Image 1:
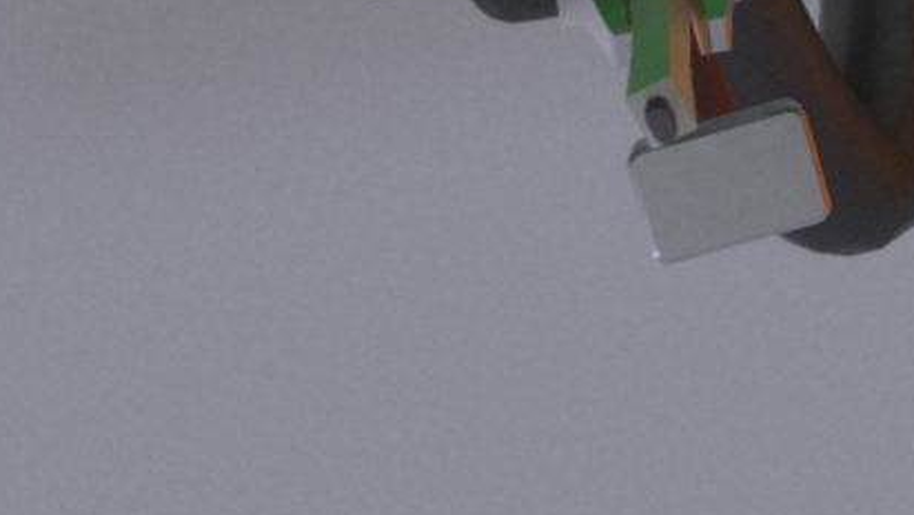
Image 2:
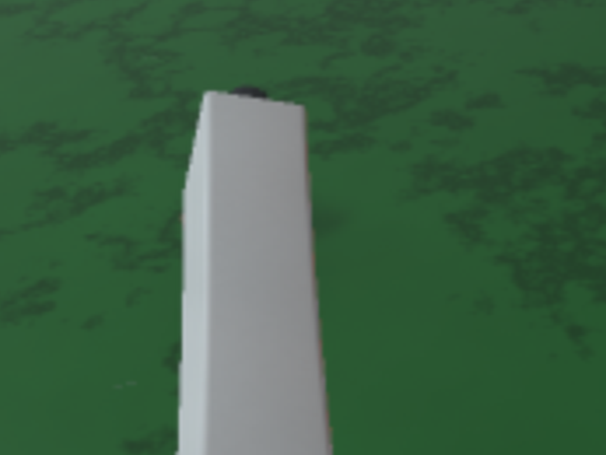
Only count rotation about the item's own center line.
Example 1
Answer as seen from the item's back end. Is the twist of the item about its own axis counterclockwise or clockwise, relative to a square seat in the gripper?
clockwise

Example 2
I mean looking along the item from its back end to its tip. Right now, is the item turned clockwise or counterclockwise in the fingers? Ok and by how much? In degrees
clockwise, 19 degrees

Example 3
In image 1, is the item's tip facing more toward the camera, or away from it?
toward

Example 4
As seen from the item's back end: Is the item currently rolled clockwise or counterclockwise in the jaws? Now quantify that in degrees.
clockwise, 19 degrees
